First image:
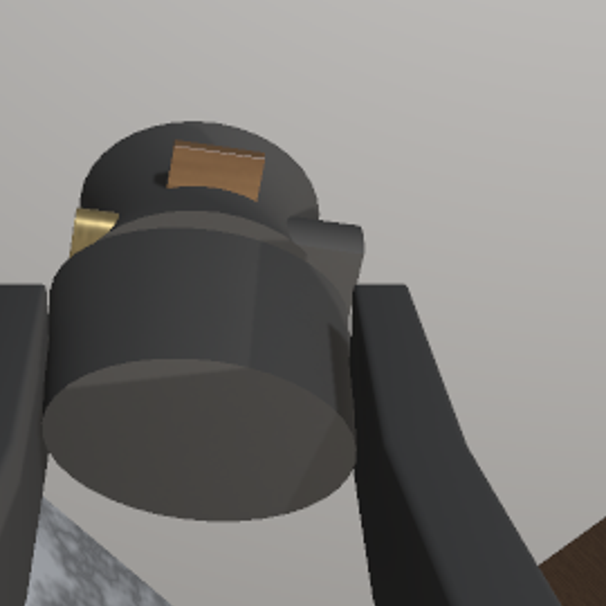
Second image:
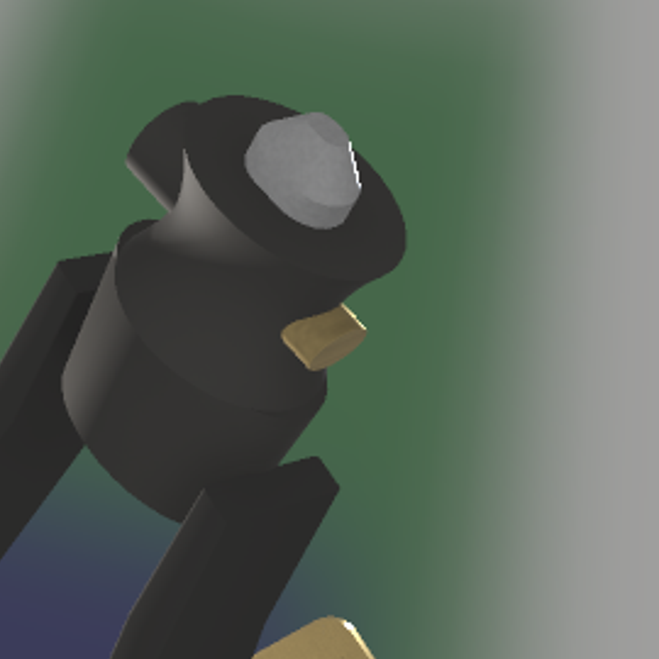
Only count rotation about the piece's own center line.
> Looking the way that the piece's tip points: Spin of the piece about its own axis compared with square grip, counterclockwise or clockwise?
clockwise
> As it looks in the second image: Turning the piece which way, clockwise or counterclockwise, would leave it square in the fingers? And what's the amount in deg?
9 degrees clockwise
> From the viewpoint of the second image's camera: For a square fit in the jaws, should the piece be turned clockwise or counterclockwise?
clockwise
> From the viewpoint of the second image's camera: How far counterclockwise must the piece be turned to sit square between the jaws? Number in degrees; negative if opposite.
-9
